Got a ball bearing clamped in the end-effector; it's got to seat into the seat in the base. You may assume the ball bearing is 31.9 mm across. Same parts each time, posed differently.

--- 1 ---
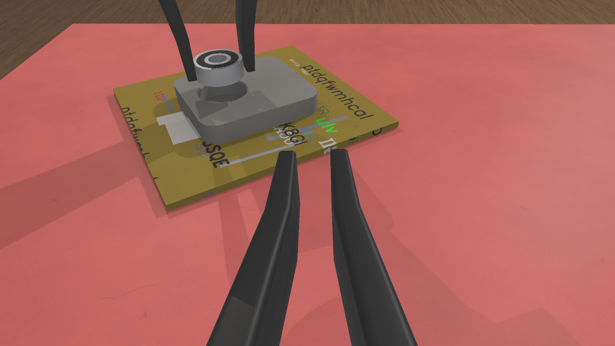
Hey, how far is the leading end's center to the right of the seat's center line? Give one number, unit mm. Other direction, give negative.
0.0

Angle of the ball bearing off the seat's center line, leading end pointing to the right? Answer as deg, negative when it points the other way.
0.0
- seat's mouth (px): (222, 90)

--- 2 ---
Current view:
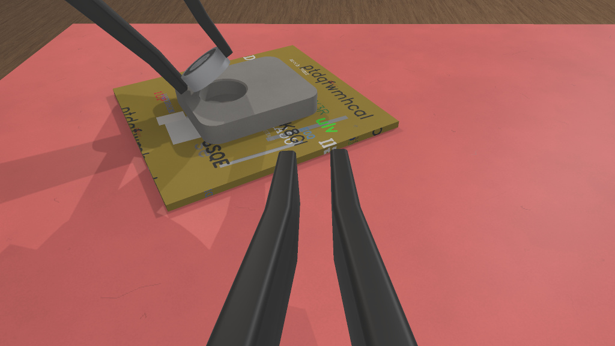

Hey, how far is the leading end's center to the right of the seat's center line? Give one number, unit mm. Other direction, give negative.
-5.7

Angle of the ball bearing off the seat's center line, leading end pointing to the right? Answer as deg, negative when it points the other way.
+31.4
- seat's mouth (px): (222, 90)

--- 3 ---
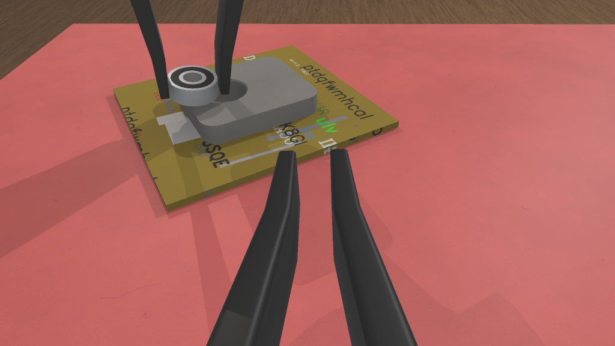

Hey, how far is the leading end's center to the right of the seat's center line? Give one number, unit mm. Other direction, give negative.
-19.1

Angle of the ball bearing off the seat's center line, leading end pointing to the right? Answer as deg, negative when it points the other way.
-6.8
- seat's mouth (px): (222, 90)

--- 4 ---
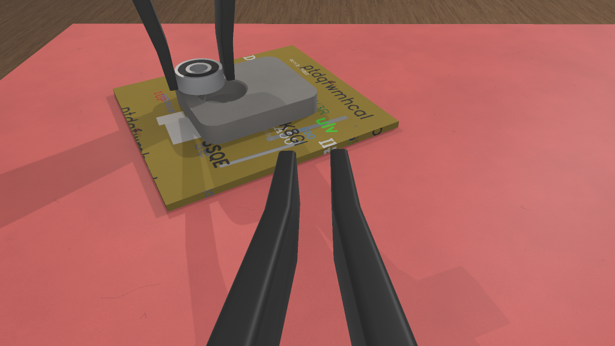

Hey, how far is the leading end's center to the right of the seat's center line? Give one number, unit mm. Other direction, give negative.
-13.5

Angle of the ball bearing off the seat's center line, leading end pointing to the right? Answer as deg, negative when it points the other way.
-1.7
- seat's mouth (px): (222, 90)

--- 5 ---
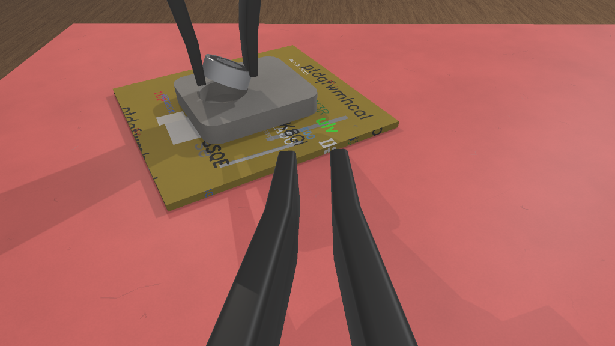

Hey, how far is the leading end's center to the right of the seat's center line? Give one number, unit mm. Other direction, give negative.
+2.2

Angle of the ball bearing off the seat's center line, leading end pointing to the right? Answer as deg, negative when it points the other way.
-25.7
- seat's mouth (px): (222, 90)

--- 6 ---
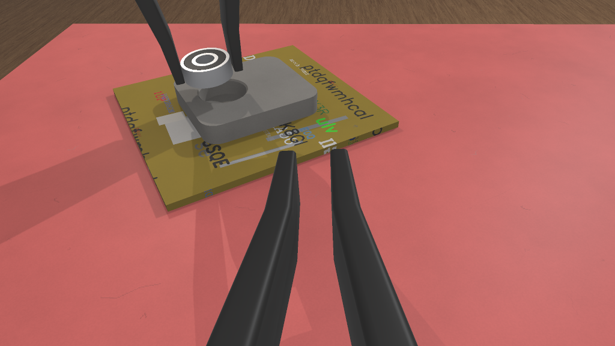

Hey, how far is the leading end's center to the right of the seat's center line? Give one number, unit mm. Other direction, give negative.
-7.2

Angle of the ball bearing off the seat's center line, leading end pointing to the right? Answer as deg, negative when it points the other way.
+3.5
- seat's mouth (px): (222, 90)

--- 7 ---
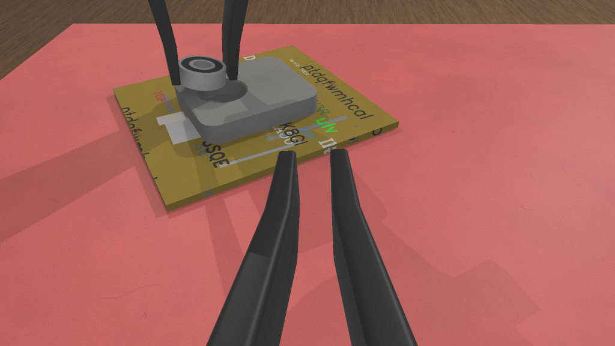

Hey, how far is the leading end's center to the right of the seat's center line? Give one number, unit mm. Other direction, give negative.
-12.6

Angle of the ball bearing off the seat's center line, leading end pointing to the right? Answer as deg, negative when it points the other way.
-11.0
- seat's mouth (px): (222, 90)

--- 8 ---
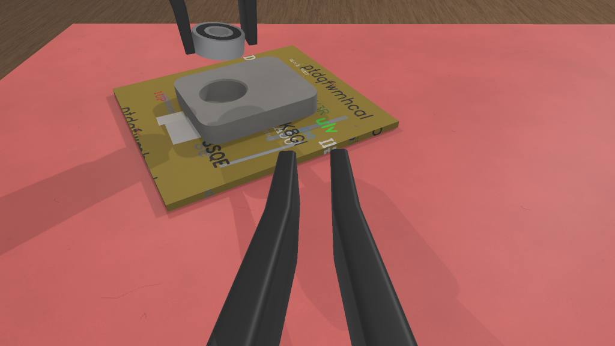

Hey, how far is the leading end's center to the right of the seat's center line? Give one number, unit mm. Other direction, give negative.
+1.4

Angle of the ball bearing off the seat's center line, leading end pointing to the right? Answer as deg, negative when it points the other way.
-9.4
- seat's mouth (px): (222, 90)
